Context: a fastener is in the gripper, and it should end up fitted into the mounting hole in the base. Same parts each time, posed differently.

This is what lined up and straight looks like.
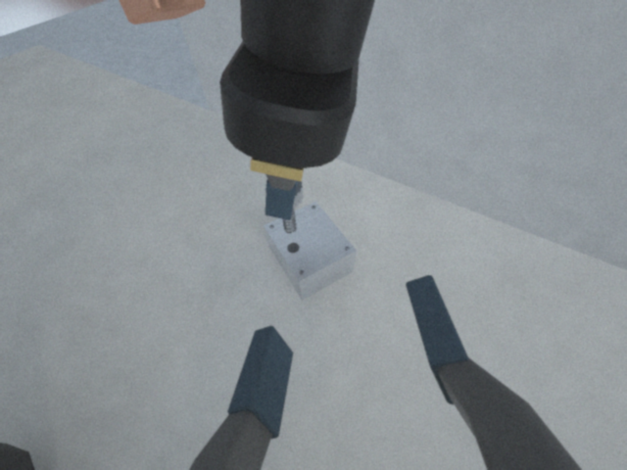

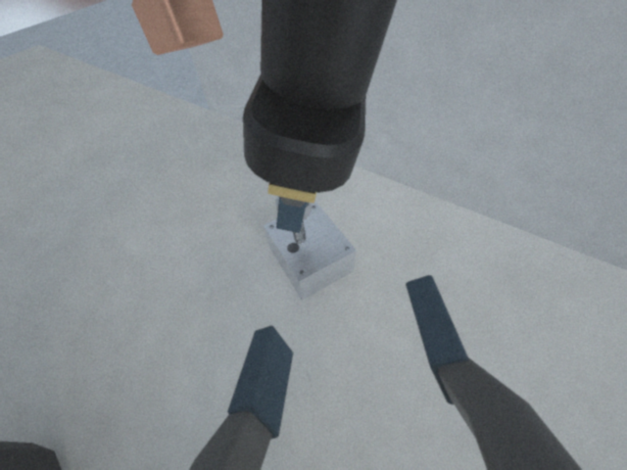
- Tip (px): x=300, y=239

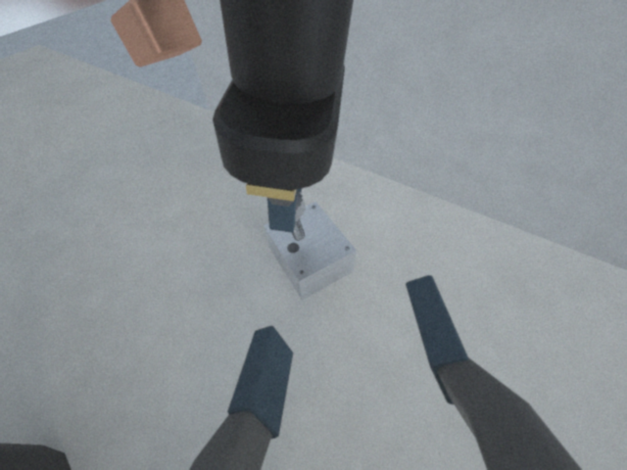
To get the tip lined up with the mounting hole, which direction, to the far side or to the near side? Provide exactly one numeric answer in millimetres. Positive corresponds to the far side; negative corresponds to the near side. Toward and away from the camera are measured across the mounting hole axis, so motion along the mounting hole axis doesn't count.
-2
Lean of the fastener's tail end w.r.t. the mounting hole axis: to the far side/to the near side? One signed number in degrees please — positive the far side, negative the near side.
-3
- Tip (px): x=299, y=235

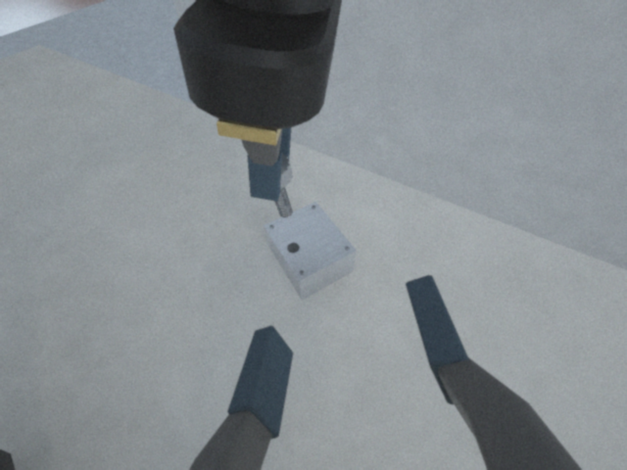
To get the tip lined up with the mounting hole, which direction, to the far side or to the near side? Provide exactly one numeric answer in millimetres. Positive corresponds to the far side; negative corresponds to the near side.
-1
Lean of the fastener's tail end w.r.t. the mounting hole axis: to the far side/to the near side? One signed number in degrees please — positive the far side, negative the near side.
-1
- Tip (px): x=286, y=213

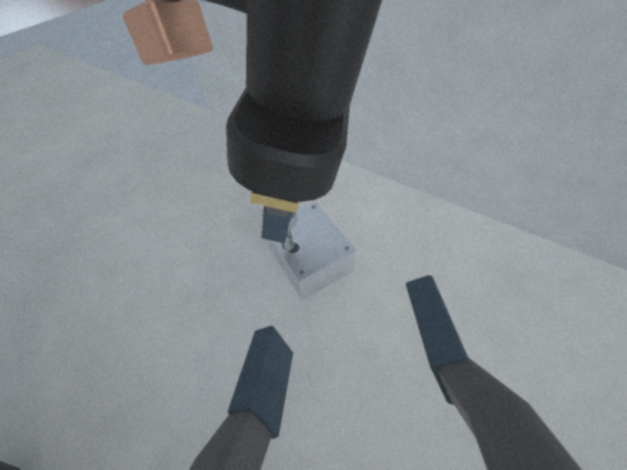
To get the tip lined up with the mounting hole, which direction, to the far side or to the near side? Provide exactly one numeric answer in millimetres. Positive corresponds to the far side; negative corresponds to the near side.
+2
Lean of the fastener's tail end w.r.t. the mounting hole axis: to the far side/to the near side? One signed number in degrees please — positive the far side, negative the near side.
-3
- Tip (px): x=287, y=245
